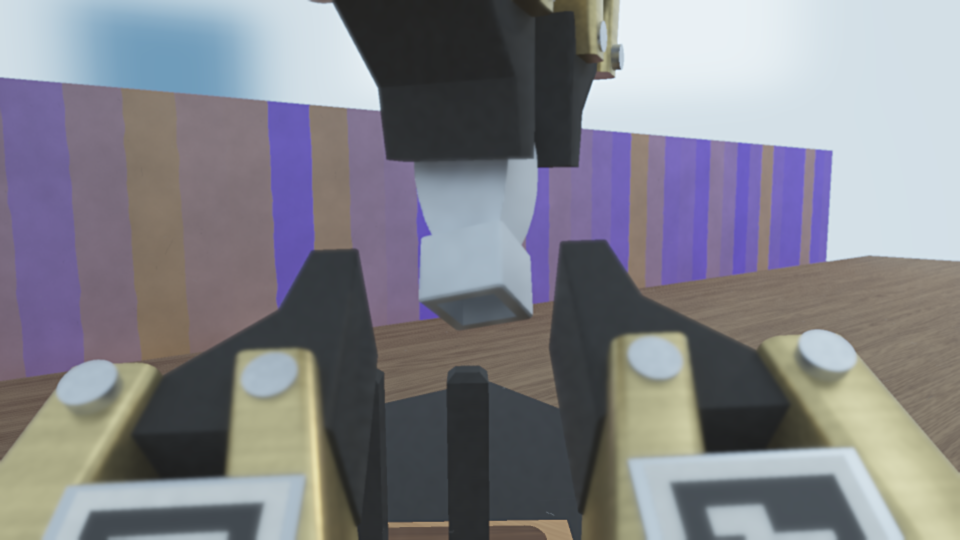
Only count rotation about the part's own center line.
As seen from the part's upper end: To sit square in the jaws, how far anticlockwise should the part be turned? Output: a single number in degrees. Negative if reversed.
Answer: -4

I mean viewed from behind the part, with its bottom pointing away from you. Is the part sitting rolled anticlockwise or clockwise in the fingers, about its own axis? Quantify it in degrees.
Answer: Anticlockwise, 4°

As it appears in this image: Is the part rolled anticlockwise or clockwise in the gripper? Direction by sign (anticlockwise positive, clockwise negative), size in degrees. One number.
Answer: -4
